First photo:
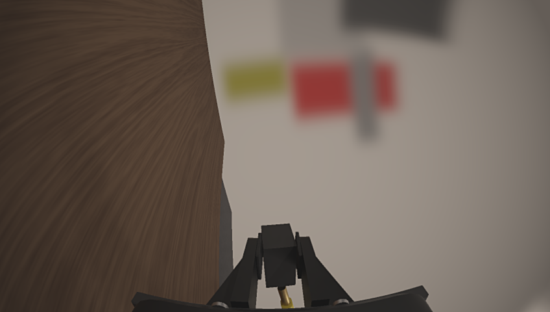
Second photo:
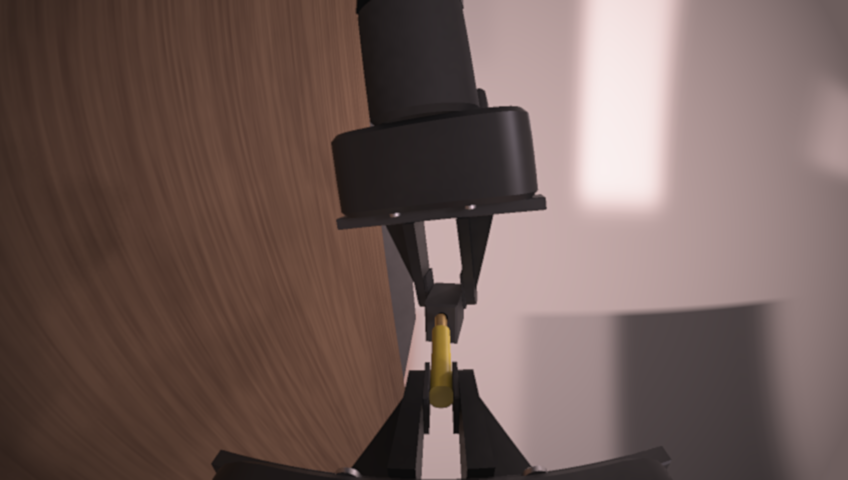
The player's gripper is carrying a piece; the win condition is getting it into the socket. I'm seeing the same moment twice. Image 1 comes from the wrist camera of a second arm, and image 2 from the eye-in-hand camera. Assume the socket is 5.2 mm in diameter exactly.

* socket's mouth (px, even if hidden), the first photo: (280, 279)
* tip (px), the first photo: (281, 287)
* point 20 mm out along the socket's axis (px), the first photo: (281, 301)
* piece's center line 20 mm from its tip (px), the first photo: (287, 307)
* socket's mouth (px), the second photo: (442, 317)
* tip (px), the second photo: (440, 318)
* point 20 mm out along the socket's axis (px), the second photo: (433, 340)
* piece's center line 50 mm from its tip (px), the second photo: (441, 390)
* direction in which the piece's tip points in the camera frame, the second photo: [0.04, -0.22, 0.97]
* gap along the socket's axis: 5 mm
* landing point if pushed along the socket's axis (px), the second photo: (442, 313)
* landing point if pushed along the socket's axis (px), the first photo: (281, 281)
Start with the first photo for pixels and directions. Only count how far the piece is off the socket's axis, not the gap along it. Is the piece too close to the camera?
Yes.
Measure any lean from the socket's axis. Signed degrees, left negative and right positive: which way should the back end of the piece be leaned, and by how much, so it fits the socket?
-10°
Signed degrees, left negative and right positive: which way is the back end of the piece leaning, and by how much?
+10°
